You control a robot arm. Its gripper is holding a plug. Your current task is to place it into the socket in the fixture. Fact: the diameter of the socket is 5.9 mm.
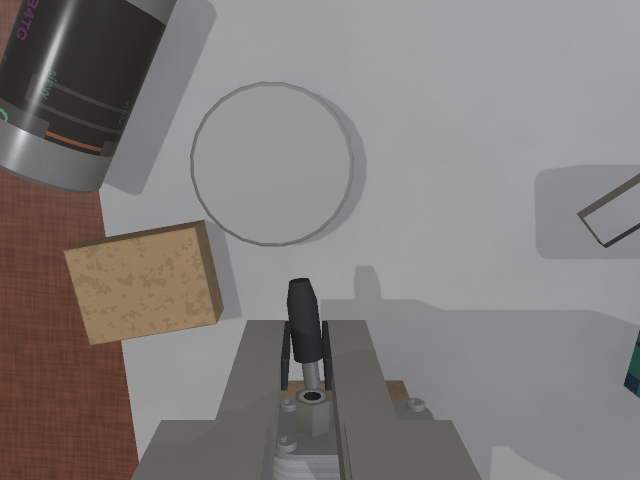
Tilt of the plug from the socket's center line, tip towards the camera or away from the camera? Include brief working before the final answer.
Tip at [312, 387]
30 mm back along its center line: [302, 302]
If it were straight, that would be at [313, 303]
The difference has a component of 1.3 px away from the camera
At about 0.98 px/mm, that's 1.3 / 0.98 = 1.3 mm
Its rear end leans asin(1.3 / 30) = 2° that way, so its tip points towards the camera
Final answer: Towards
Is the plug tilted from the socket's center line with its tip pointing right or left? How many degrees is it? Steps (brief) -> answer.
Tip at [312, 387]
30 mm back along its center line: [302, 302]
If it were straight, that would be at [313, 303]
The difference has a component of 11.1 px left
At about 3.06 px/mm, that's 11.1 / 3.06 = 3.6 mm
Its rear end leans asin(3.6 / 30) = 7° that way, so its tip points right
Final answer: Right, 7°
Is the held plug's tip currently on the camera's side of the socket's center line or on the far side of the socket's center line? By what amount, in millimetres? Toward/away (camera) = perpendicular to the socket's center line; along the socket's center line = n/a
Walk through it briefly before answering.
Tip at [312, 387], socket at [312, 396]
Gap along the axis ≈ 1.5 mm
Pushed straight in, it lands at [312, 392]
Its miss has a component of 4.1 px away from the camera
Scale that way ≈ 1.49 px/mm
Offset = 4.1 / 1.49 = 2.8 mm
Final answer: Far side, 2.8 mm
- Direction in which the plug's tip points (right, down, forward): [0.12, 0.98, 0.16]
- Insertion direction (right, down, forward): [0.00, 0.98, 0.20]
